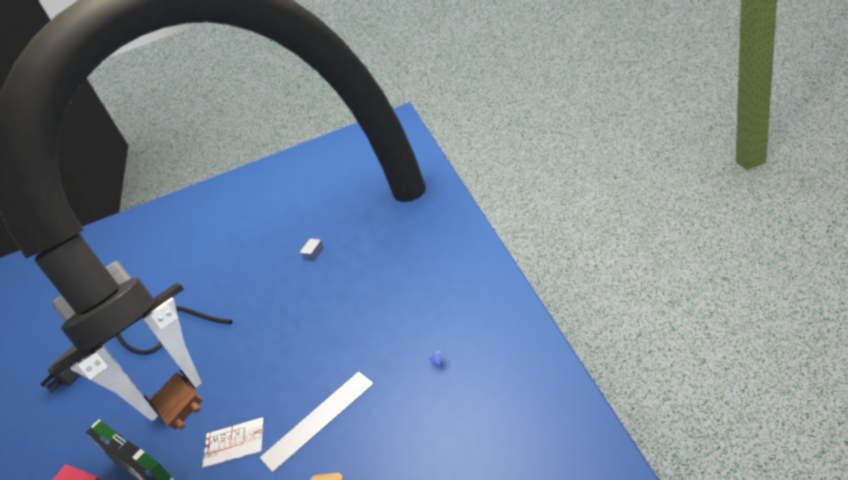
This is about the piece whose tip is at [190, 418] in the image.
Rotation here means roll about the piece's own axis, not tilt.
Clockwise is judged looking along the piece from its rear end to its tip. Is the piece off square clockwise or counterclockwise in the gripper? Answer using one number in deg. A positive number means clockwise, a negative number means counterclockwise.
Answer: 15

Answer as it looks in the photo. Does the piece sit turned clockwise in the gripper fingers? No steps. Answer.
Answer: No

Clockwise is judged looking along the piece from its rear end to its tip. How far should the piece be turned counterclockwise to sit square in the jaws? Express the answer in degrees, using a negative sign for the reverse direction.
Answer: 15

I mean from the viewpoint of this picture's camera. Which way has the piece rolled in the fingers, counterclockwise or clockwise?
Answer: Counterclockwise
